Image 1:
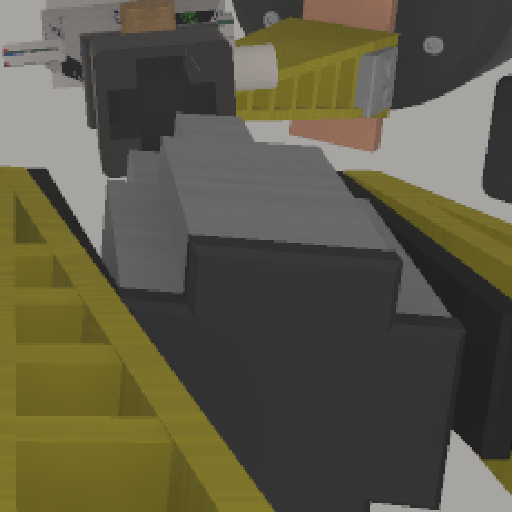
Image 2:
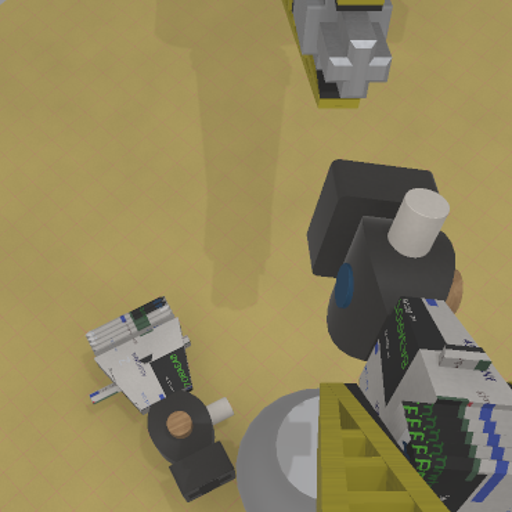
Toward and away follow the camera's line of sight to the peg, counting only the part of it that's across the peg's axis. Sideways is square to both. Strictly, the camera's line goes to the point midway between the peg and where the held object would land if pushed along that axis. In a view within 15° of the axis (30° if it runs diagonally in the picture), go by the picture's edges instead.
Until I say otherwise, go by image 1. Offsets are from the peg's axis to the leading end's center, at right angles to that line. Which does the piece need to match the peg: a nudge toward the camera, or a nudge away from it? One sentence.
It needs a nudge toward the camera.
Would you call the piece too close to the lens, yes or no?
No
